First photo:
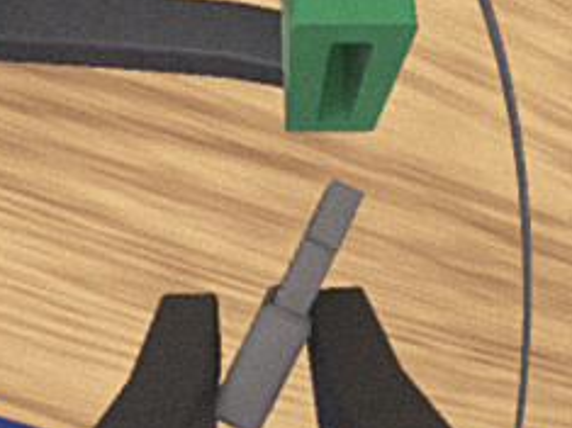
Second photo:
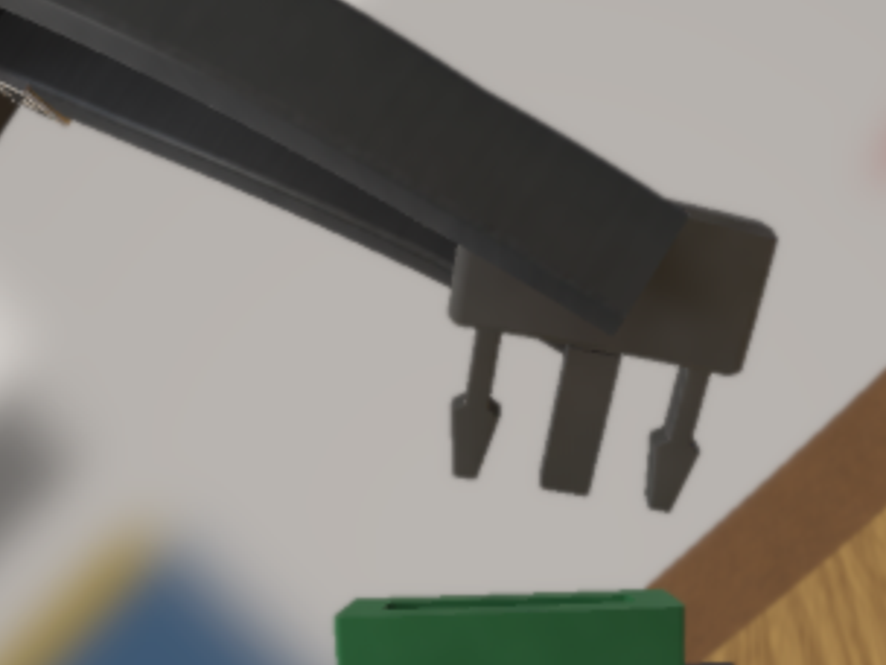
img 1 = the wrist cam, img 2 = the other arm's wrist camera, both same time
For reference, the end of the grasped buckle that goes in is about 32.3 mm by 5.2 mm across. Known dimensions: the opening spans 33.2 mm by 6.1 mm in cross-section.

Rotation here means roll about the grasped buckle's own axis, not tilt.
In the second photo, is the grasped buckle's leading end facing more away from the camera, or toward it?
away
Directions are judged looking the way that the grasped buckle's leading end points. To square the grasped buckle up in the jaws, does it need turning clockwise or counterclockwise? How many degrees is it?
clockwise, 3.3°
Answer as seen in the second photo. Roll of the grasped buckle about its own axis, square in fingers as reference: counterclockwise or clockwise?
counterclockwise
